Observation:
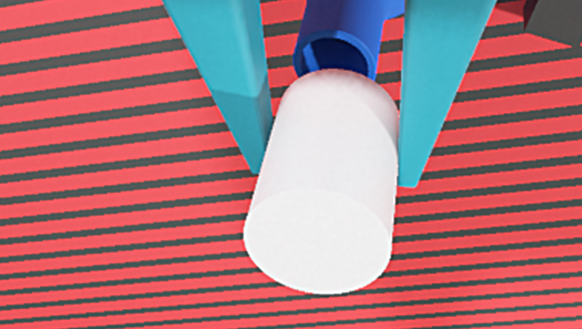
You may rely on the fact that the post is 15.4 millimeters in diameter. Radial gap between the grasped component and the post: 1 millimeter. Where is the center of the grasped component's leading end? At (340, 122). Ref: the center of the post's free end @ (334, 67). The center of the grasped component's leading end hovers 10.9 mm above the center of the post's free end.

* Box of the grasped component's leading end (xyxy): [278, 68, 400, 170]
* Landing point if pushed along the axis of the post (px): (347, 84)
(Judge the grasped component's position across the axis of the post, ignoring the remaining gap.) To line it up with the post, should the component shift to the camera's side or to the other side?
the camera's side
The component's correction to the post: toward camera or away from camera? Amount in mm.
Toward camera, 3.1 mm.
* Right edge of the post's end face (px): (375, 77)
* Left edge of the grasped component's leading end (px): (279, 108)
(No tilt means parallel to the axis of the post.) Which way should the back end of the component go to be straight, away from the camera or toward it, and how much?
Away from the camera, 6 degrees.
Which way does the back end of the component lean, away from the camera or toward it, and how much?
Toward the camera, 6 degrees.
